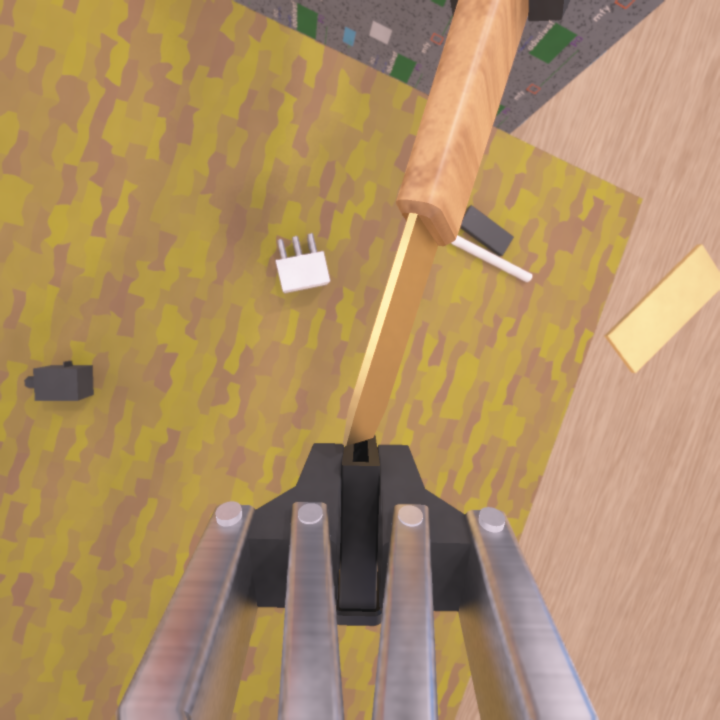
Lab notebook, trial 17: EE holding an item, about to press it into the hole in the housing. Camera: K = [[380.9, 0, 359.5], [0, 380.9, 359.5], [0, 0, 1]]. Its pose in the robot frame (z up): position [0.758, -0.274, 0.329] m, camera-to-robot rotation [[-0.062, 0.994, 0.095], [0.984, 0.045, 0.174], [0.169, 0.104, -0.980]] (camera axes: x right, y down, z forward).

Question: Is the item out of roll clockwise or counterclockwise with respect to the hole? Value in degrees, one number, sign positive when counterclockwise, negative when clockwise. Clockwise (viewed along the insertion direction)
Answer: -25
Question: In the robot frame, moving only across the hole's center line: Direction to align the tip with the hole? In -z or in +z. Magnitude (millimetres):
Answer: -z, 2.5 mm
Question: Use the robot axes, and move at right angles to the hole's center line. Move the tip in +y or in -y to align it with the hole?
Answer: +y
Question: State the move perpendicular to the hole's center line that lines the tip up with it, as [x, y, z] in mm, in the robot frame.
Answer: [0.0, 1.0, -2.5]
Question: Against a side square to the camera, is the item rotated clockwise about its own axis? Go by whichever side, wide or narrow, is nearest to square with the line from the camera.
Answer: yes
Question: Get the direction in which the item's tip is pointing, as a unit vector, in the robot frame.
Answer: [0.97, -0.24, -0.01]
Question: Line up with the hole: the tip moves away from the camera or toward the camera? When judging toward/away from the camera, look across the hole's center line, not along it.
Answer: away
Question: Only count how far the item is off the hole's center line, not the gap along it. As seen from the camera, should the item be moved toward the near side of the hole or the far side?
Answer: far
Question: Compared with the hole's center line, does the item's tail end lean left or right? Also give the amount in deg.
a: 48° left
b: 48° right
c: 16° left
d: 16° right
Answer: d
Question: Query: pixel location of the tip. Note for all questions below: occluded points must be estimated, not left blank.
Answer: x=359, y=440
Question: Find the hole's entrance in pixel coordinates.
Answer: x=360, y=447
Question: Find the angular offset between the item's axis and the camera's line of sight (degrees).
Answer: 75°
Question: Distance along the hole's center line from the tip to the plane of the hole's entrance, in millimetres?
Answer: 2.5 mm
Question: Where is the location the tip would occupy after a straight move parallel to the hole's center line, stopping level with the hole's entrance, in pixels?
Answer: x=358, y=450
